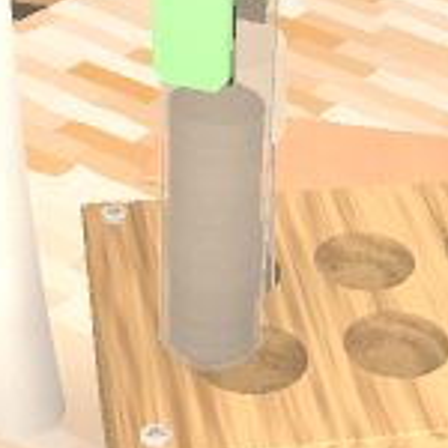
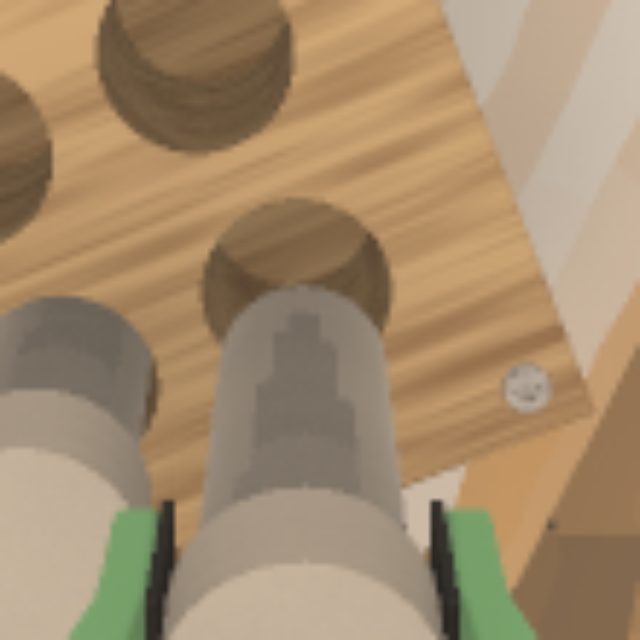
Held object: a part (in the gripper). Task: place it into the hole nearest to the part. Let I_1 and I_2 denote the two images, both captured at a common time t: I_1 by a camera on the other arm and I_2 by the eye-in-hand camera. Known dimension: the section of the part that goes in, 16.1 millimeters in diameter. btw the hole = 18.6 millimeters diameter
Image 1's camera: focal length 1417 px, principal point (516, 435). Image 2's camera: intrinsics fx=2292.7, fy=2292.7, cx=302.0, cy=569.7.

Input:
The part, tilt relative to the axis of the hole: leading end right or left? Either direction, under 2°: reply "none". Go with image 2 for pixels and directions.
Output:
none
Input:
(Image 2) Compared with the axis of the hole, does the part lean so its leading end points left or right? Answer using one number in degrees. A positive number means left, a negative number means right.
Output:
-1
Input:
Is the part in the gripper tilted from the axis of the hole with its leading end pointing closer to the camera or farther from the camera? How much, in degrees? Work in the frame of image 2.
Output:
farther, 2°
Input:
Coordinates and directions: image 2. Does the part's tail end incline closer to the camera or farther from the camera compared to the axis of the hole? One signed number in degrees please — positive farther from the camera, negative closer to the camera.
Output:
-2
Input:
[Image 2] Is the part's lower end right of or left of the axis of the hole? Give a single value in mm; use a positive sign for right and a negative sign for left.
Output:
0
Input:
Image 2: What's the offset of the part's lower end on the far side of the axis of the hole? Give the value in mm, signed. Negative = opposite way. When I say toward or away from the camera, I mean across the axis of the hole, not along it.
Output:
7
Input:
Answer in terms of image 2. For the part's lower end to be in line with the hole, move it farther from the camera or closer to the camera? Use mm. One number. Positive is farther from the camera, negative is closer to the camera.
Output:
-7
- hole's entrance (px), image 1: (252, 358)
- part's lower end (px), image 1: (211, 344)
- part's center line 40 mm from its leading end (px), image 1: (216, 127)
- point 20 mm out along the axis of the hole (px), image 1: (251, 258)
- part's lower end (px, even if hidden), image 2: (302, 364)
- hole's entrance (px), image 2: (297, 292)
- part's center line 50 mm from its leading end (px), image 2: (302, 542)
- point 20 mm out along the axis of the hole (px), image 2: (301, 355)
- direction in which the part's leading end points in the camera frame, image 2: [0.00, -0.36, 0.93]
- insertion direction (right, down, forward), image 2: [-0.02, -0.39, 0.92]
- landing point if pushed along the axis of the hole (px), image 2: (302, 358)
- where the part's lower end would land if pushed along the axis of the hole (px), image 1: (211, 354)
